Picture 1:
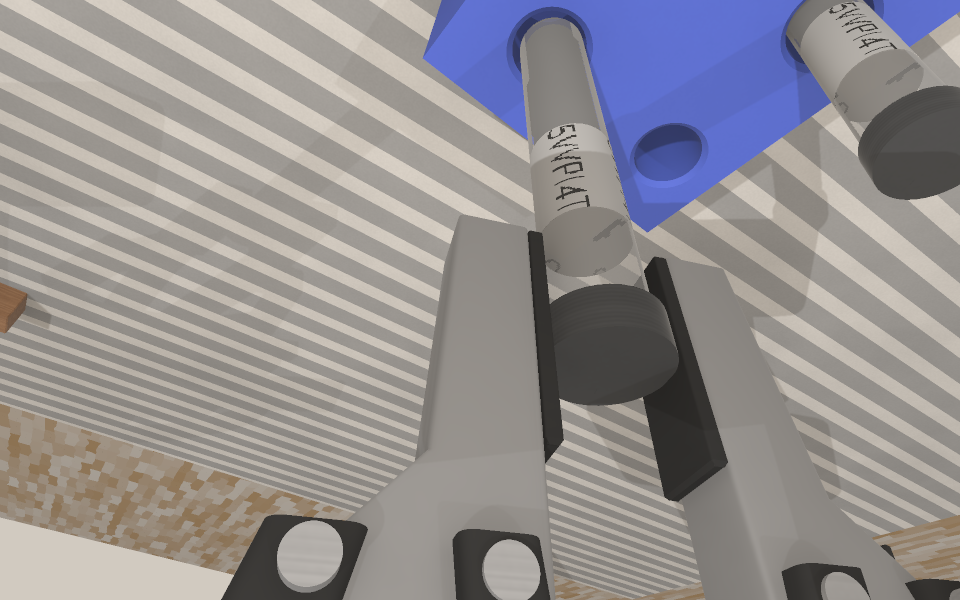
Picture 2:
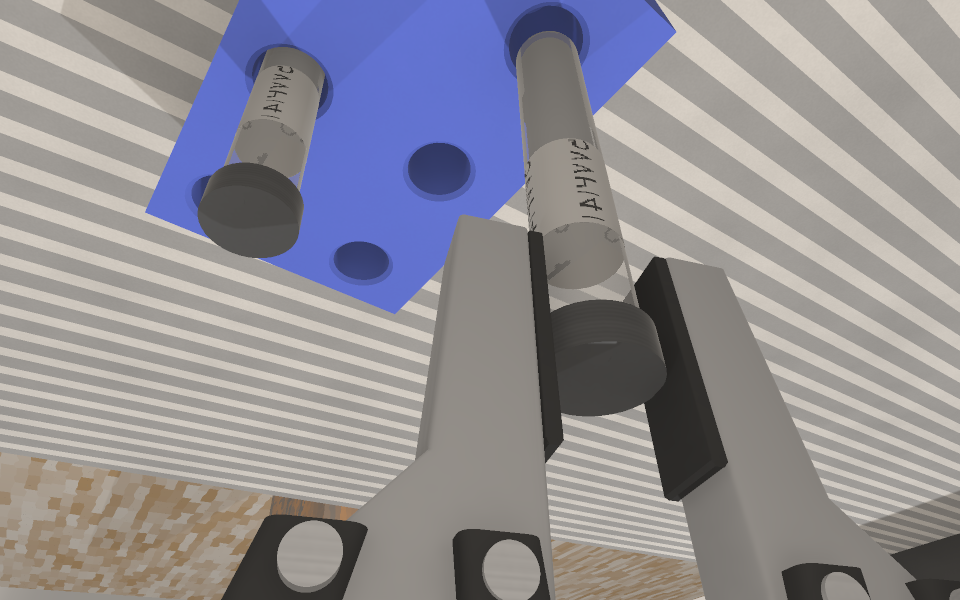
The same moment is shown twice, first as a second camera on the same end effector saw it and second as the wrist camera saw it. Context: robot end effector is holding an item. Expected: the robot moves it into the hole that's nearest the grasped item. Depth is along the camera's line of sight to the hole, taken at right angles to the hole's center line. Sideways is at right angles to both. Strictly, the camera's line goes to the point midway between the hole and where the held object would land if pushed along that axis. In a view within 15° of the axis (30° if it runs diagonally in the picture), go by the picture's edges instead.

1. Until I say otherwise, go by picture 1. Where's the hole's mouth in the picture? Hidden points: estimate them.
(549, 52)

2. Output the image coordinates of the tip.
(551, 48)

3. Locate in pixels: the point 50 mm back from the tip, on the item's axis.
(575, 186)

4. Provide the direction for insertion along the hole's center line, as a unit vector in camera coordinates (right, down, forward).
[0.08, -0.74, 0.67]

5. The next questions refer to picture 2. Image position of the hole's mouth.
(546, 47)

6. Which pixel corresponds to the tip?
(546, 60)

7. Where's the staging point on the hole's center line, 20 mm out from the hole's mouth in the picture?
(561, 92)

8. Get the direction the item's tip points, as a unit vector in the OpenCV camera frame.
[0.00, -0.75, 0.66]

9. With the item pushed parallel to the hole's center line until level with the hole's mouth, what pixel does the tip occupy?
(545, 55)

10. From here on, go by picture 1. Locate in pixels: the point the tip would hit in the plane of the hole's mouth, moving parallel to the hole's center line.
(551, 43)

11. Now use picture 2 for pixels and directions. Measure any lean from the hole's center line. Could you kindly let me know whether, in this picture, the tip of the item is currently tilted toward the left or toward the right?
The tip is tilted toward the right.

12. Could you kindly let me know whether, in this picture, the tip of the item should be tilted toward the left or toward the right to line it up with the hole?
The tip should be tilted toward the left.

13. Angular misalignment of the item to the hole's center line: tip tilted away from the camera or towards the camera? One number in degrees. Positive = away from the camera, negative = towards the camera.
+2

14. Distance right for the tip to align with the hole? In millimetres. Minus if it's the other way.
+0.9

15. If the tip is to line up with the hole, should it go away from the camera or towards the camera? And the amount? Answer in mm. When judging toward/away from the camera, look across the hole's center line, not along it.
towards, 1.7 mm

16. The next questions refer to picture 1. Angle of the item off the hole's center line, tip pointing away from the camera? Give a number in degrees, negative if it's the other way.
-1
